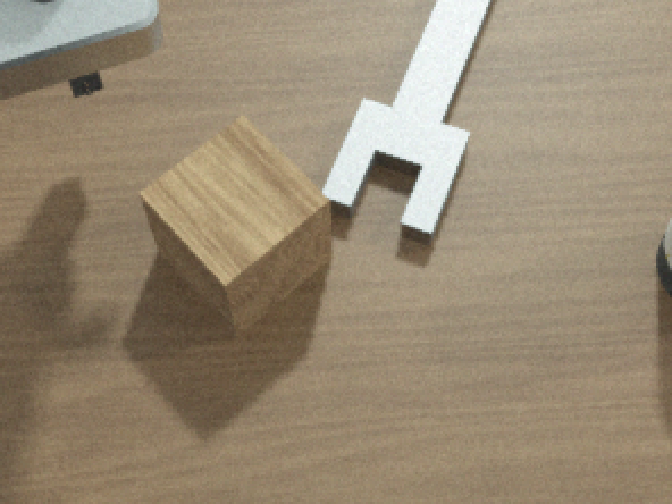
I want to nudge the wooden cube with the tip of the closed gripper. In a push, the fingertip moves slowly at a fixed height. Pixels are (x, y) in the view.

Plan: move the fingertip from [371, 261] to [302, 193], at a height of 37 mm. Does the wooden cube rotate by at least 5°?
Yes
